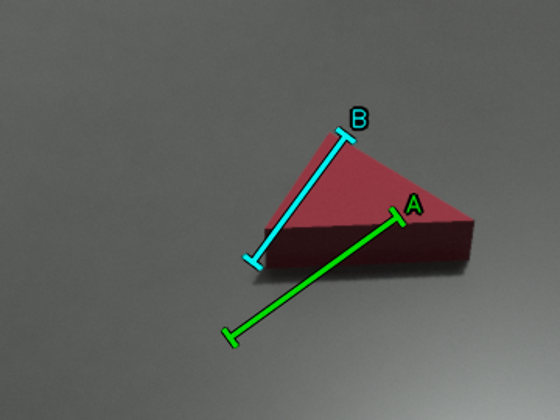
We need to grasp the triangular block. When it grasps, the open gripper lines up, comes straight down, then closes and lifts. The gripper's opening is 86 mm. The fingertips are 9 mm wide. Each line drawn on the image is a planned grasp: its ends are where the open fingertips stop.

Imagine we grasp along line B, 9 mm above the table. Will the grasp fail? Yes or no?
No
